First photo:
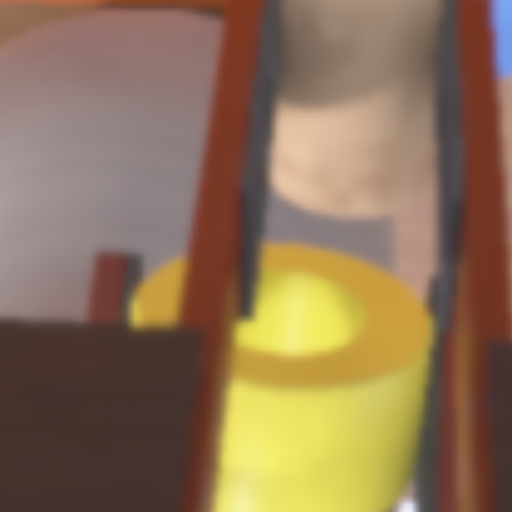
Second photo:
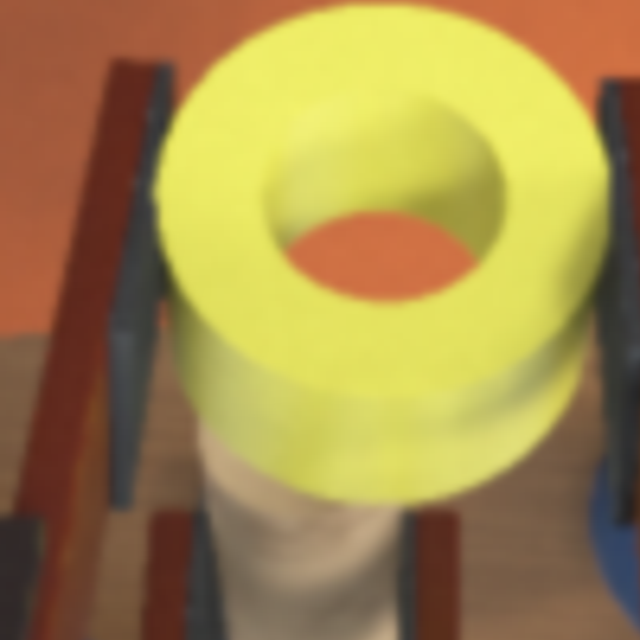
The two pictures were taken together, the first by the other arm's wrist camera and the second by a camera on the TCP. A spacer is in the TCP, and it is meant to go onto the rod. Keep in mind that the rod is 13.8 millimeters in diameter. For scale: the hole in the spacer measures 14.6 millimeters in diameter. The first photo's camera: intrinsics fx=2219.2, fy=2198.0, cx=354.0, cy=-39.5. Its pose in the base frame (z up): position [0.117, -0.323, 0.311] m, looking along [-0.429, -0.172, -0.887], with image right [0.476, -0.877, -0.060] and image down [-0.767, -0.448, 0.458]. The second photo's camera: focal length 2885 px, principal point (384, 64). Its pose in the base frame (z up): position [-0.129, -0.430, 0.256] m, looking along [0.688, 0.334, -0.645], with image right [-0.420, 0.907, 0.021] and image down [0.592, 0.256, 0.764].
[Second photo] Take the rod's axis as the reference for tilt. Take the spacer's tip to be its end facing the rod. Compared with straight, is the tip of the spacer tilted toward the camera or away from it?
The tip is tilted 3° away from the camera.
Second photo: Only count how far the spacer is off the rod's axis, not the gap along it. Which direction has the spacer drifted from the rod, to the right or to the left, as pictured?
It has drifted to the right.
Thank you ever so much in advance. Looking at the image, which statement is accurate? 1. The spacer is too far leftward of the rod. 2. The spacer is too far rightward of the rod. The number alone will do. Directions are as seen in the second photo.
2
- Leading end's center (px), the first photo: (283, 310)
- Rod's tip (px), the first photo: (352, 178)
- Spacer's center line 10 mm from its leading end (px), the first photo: (274, 407)
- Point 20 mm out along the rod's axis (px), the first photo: (341, 373)
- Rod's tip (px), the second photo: (300, 422)
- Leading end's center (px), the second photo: (377, 311)
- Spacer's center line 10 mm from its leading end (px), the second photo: (382, 233)
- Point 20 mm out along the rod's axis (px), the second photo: (286, 265)
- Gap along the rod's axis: 14 mm
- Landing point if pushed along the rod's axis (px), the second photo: (382, 418)
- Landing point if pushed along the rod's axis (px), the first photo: (289, 173)
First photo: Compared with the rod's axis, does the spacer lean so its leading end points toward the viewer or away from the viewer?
Away
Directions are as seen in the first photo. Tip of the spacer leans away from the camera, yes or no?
Yes
